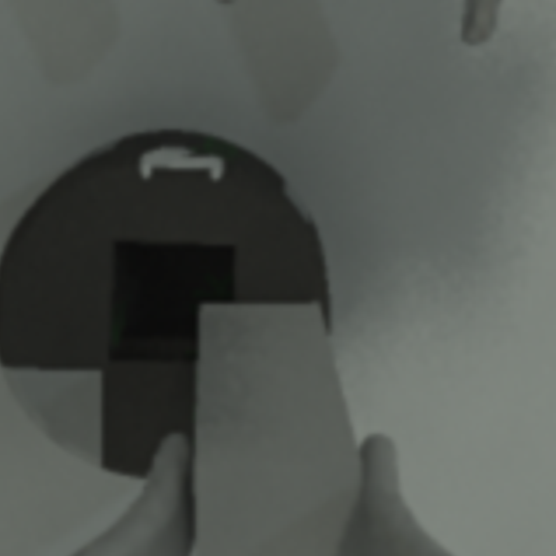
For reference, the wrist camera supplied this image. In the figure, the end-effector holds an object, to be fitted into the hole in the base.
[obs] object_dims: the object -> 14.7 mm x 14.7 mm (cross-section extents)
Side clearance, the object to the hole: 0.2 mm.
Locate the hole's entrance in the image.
[173, 303]
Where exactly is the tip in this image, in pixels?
[260, 361]
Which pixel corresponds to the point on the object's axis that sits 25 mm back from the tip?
[266, 419]
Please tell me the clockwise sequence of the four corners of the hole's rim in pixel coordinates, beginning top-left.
[113, 241], [234, 245], [232, 363], [111, 360]
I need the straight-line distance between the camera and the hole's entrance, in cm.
21.4 cm
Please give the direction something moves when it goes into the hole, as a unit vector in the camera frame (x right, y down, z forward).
[-0.03, -0.15, 0.99]
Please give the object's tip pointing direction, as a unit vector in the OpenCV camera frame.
[-0.07, -0.17, 0.98]
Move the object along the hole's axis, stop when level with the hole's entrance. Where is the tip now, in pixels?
[260, 360]
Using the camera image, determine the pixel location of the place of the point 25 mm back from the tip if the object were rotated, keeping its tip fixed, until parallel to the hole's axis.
[256, 416]
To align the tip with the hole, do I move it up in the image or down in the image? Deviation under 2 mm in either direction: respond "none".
Up
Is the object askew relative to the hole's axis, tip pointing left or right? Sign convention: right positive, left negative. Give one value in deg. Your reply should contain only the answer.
-2
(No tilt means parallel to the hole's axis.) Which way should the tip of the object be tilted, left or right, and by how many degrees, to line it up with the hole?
Right, 2 degrees
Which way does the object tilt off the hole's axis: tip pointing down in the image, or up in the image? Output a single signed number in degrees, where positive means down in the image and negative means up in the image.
-1
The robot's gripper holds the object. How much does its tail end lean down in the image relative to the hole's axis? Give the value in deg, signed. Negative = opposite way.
1
